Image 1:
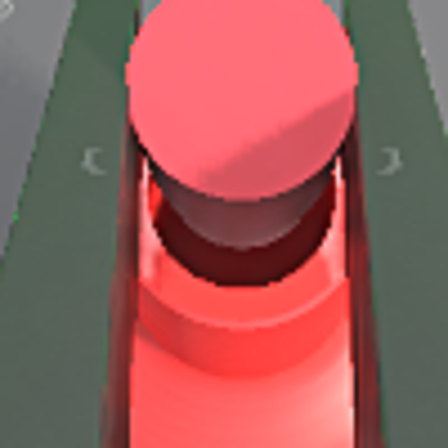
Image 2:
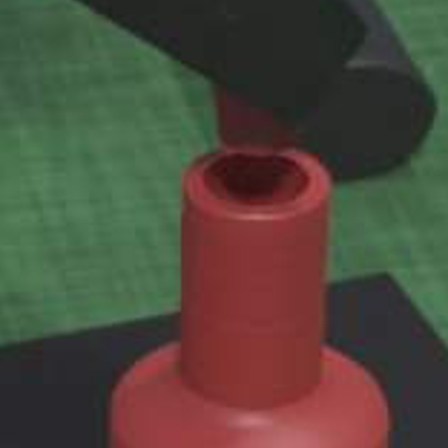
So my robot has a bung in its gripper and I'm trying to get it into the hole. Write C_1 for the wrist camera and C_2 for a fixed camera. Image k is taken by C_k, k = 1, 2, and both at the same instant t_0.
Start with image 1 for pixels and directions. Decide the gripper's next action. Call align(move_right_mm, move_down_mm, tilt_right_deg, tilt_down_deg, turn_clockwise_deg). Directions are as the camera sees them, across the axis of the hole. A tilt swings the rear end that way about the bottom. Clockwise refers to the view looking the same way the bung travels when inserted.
align(0.0, 0.2, 0, 0, 0)
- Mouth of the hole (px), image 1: (241, 191)
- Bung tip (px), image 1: (241, 171)
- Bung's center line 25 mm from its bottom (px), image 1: (241, 85)
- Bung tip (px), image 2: (258, 134)
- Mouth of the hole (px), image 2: (256, 178)
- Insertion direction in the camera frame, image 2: [0.03, 0.85, 0.53]
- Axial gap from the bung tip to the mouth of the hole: 5.9 mm
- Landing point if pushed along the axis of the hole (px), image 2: (257, 178)
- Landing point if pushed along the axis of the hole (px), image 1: (241, 188)
